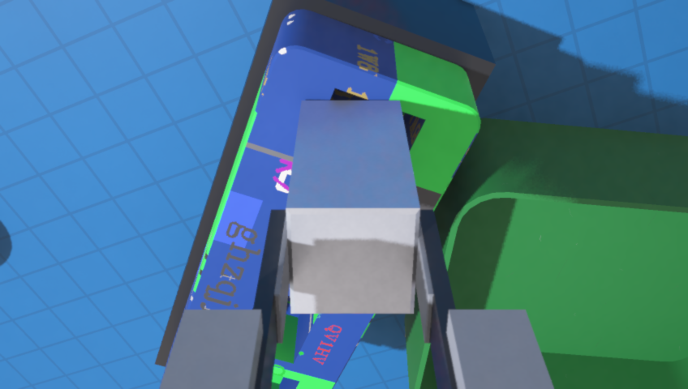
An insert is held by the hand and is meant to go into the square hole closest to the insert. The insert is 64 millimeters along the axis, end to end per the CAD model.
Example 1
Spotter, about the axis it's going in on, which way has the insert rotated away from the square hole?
Counterclockwise
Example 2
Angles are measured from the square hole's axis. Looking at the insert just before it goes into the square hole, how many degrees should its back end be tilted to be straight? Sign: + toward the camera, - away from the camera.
-6°
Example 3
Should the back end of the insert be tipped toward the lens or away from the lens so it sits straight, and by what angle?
Away from the lens, 6°
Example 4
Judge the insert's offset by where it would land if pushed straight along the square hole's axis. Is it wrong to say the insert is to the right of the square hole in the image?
Yes
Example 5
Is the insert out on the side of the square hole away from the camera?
No
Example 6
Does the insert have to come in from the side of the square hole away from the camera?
No
